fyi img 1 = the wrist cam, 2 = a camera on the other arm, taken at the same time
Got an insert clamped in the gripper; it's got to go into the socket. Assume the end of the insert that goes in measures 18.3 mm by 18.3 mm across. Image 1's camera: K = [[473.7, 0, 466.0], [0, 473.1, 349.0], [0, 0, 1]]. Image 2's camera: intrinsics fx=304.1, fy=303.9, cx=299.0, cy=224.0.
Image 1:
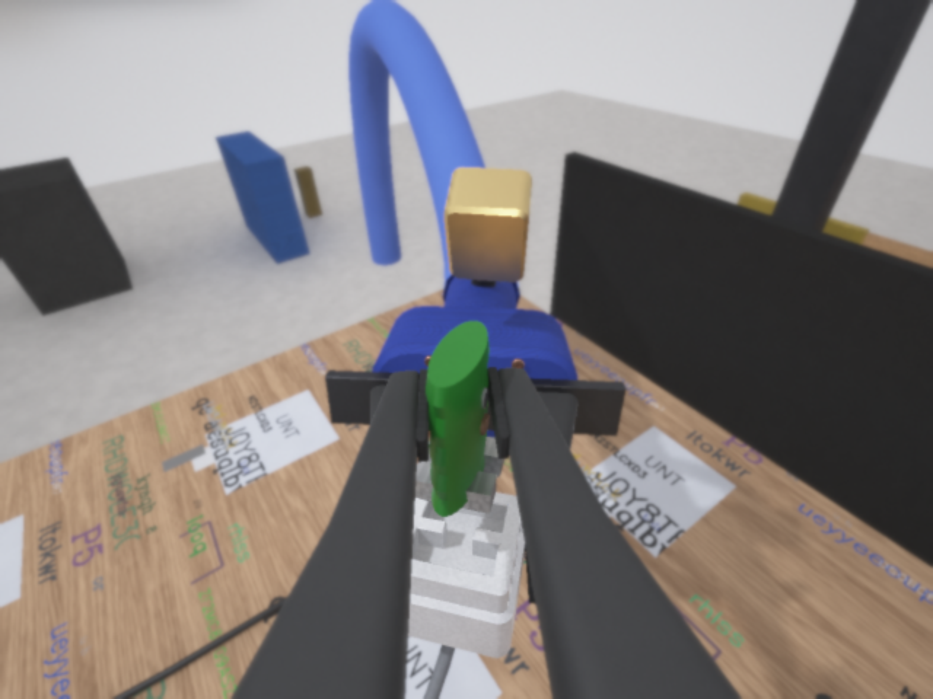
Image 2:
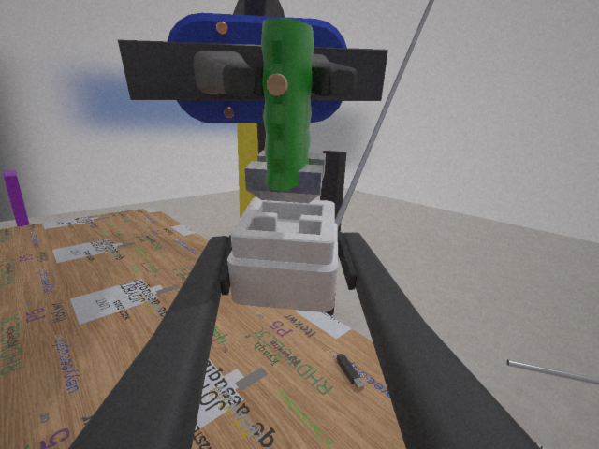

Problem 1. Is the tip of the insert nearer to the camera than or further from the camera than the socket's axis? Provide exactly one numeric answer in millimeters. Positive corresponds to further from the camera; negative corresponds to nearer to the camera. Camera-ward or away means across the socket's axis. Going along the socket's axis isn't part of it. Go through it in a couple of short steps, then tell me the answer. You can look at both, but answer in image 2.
Image 2: leading end at (288, 192), socket at (288, 215)
Image 1: leading end at (460, 486), socket at (459, 529)
Let g be the gap along the axis, d the offset away from image 2's camera, and s the offset to the right in image 2
s ≈ 0.1 mm
In image 2 it looks 6.3 mm out along the axis: 0.9 g + 0.43 d = 6.3
In image 1 it looks 9.7 mm out along the axis: 0.62 g - 0.78 d + 0.1 s = 9.7
Solving: g = 9.4 mm, d = -5.0 mm
Answer: -5.0

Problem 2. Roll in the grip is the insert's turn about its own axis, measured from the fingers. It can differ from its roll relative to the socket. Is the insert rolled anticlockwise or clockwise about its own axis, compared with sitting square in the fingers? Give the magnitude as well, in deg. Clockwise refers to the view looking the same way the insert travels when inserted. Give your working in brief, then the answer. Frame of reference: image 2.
Across its leading end, its midline runs from (266, 191) to (311, 194)
Square in the fingers, that would run from (266, 194) to (310, 191)
So it's rolled about 18° clockwise
Answer: clockwise, 18 degrees
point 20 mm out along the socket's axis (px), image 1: (458, 469)
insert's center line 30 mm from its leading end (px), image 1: (460, 385)
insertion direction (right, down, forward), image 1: [0.00, 0.86, 0.51]
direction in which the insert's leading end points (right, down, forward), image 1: [0.00, 0.86, 0.51]
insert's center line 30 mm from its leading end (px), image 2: (289, 71)
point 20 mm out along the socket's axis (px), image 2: (288, 150)
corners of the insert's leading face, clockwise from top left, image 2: (271, 184), (313, 186), (308, 203), (261, 199)
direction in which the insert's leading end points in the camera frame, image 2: [-0.02, 0.89, 0.46]
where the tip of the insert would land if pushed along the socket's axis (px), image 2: (288, 223)
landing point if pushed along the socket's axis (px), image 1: (461, 513)

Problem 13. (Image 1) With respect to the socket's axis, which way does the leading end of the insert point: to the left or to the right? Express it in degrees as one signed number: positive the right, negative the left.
0

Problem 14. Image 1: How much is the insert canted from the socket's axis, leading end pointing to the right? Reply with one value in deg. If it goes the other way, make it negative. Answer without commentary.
0
